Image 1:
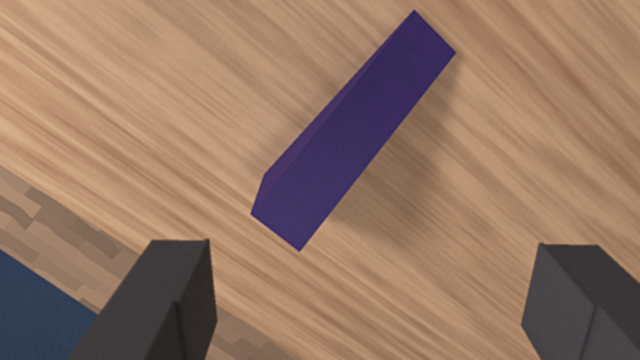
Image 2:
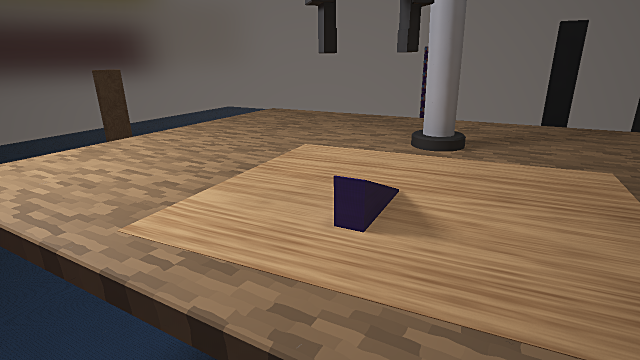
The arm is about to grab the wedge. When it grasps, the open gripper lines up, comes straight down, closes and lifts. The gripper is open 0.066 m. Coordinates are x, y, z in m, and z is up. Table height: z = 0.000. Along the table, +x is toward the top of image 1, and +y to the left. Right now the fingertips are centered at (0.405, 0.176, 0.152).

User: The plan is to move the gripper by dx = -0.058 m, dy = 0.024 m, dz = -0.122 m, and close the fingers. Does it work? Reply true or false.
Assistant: false

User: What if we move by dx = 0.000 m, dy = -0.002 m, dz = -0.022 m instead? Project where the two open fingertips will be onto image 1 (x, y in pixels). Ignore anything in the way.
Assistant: (242, 231) and (501, 234)
